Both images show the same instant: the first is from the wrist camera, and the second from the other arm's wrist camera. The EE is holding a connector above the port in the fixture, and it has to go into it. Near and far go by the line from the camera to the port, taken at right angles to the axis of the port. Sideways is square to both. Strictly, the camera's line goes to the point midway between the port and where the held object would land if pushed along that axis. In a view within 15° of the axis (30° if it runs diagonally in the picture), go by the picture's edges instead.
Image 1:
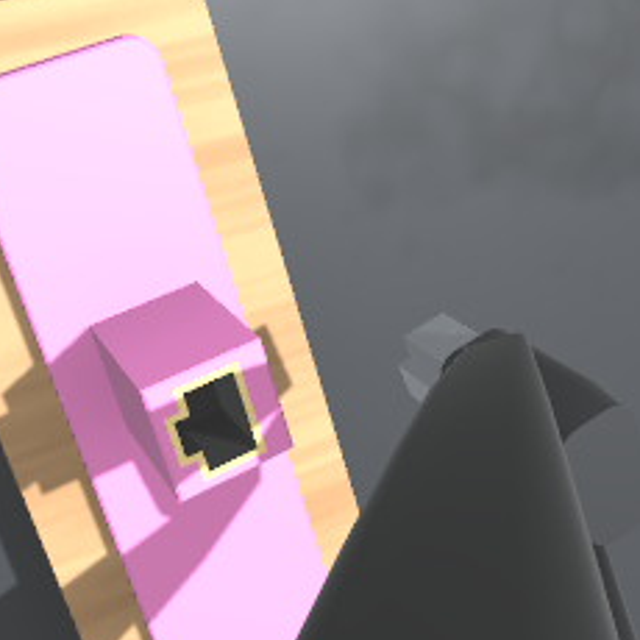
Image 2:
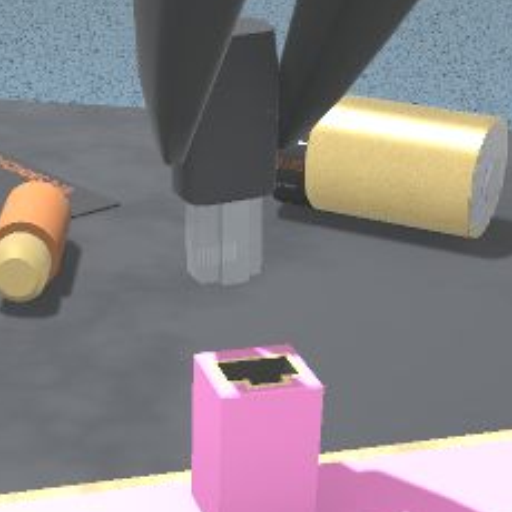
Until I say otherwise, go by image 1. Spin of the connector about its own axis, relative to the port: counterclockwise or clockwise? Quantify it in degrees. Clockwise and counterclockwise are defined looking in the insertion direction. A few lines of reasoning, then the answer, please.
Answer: Across its tip, its midline runs from (410, 375) to (463, 342)
Matched to the port, that would run from (409, 372) to (464, 345)
So it's rolled about 7° counterclockwise
Final answer: Counterclockwise, 7°
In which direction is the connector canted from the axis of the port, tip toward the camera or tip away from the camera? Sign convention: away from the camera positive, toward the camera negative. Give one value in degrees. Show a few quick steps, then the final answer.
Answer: If it were straight, the connector would be seen about 35° from end-on
It's seen about 33° from end-on
Its tail end leans 35 - 33 = 2° toward the camera, so its tip points away from the camera
Final answer: 2
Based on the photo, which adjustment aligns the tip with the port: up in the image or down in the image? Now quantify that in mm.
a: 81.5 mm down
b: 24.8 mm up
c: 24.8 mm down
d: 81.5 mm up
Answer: c
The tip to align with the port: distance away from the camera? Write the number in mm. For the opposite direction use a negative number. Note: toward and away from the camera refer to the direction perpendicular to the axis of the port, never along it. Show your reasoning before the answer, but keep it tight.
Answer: Image 1: tip at (436, 358), port at (220, 421)
Image 2: tip at (223, 273), port at (257, 368)
Let g be the gap along the axis, d the offset away from image 1's camera, and s the offset downward in image 1
s ≈ -24.8 mm
In image 1 it looks 13.2 mm out along the axis: 0.49 g + 0.86 d + 0.13 s = 13.2
In image 2 it looks 16.7 mm out along the axis: 0.9 g + 0.31 d - 0.3 s = 16.7
Solving: g = 4.6 mm, d = 16.5 mm
Final answer: -16.5
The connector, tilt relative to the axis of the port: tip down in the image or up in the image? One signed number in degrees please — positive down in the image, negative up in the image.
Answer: 0
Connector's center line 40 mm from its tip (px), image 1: (599, 468)
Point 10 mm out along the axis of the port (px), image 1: (247, 451)
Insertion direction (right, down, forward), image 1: [-0.51, -0.20, 0.84]
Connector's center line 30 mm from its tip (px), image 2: (223, 104)
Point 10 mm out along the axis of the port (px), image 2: (259, 311)
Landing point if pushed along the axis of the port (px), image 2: (222, 297)
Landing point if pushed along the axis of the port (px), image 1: (421, 347)
